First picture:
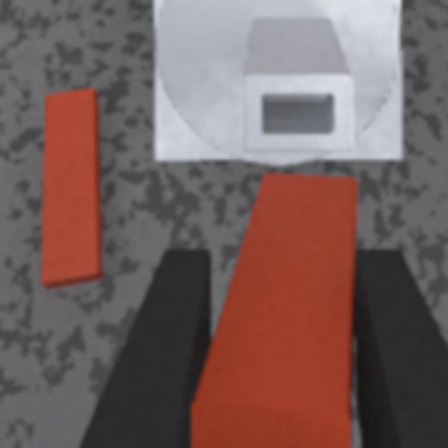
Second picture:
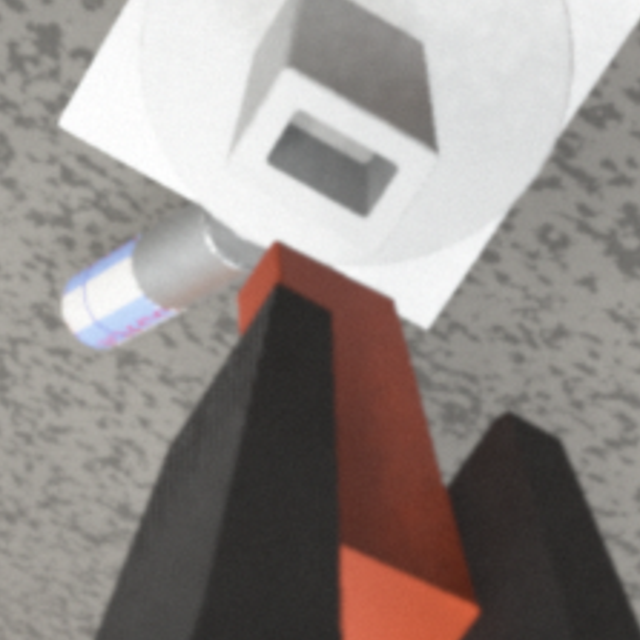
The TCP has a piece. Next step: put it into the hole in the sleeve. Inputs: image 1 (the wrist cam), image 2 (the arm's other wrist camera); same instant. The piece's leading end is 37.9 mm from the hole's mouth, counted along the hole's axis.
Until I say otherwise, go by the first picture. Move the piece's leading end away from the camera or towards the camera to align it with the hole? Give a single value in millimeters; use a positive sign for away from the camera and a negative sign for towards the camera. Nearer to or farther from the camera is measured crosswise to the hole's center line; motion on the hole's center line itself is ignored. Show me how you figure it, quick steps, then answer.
The first picture: tip at (309,200), hole at (297,113)
The second picture: tip at (316,299), hole at (332,164)
Let g be the gap along the axis, d the offset away from the first picture's camera, and s the offset to the right in the first picture
s ≈ 0.5 mm
In the first picture it looks 11.7 mm out along the axis: 0.32 g + 0.95 d = 11.7
In the second picture it looks 12.5 mm out along the axis: 0.32 g - 0.87 d - 0.36 s = 12.5
Solving: g = 38.2 mm, d = -0.5 mm
Answer: +0.5

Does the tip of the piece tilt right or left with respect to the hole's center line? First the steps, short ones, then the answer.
Tip at (309,200)
30 mm back along its center line: (288,331)
If it were straight, that would be at (322,331)
The difference has a component of 34.0 px left
At about 9.72 px/mm, that's 34.0 / 9.72 = 3.5 mm
Its back end leans asin(3.5 / 30) = 7° that way, so its tip points right
Answer: Right
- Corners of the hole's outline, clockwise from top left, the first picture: (261,93), (334,93), (334,134), (261,134)
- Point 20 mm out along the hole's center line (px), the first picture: (301,154)
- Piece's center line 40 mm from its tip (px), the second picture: (360,558)
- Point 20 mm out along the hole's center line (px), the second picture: (328,227)
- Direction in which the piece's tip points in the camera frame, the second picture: [-0.10, -0.39, 0.92]
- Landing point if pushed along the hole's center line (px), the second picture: (326,166)
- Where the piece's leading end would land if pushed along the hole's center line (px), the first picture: (300,110)
